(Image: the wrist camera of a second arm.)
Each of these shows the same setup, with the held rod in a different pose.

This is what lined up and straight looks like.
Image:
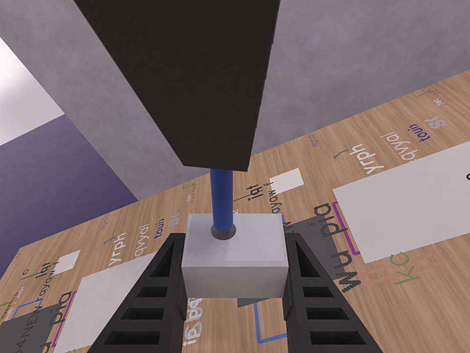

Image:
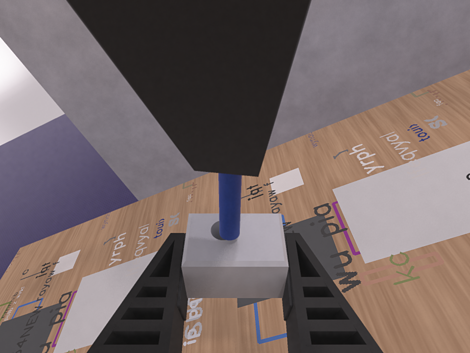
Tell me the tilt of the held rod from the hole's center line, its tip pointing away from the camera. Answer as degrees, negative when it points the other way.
-4.9

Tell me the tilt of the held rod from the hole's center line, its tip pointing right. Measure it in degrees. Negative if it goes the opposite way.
-1.1
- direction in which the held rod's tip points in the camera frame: [-0.02, 0.80, 0.60]

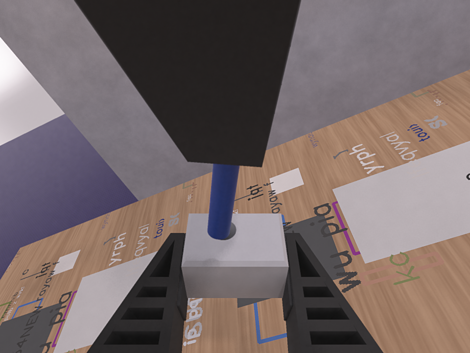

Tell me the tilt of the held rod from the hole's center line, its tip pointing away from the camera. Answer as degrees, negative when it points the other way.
-2.9

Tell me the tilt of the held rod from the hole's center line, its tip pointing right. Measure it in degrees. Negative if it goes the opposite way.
-6.6
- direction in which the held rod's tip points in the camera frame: [-0.11, 0.78, 0.62]

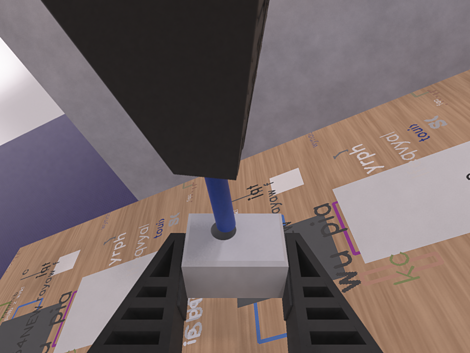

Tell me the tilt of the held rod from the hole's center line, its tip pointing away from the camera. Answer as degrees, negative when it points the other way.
2.4

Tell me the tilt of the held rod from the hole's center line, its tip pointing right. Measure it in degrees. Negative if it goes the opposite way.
6.7
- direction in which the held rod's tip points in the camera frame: [0.11, 0.71, 0.69]

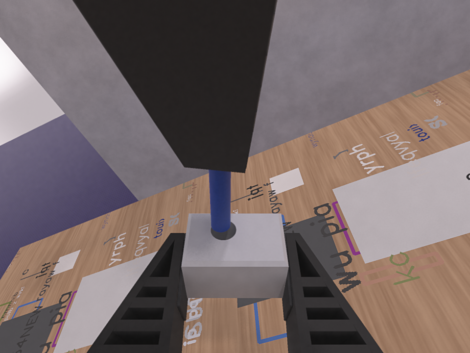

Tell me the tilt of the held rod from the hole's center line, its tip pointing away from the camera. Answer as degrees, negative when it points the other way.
-1.8

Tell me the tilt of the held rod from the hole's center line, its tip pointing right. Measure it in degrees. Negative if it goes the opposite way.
-1.0
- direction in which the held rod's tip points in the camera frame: [-0.02, 0.77, 0.64]

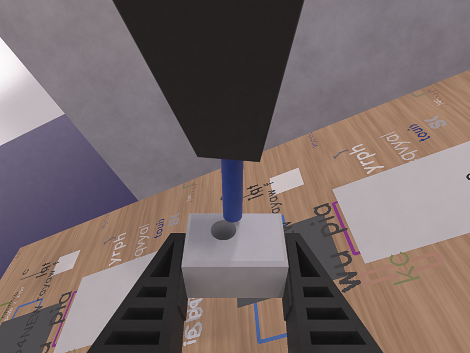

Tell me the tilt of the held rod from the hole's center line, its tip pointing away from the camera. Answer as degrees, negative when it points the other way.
0.0

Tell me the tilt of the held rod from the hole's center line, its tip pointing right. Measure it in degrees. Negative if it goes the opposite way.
0.0
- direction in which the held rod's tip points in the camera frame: [0.00, 0.75, 0.66]

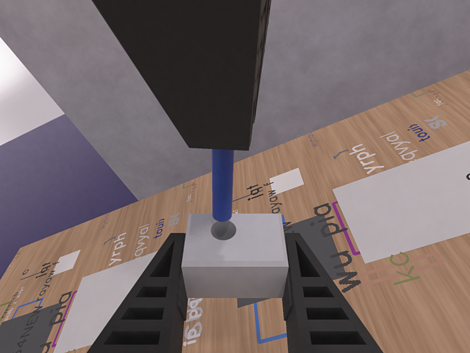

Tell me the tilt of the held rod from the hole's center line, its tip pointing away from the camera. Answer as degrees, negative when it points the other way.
-7.7

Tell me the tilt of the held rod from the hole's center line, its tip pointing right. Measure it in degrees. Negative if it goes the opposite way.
-2.2
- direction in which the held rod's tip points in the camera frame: [-0.03, 0.83, 0.56]

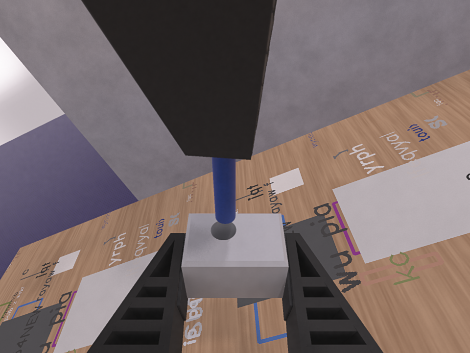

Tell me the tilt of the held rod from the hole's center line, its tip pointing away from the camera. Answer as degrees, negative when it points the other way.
-0.1

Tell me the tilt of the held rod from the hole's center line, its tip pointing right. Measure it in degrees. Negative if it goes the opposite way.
0.1
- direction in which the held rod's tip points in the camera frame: [0.00, 0.75, 0.66]
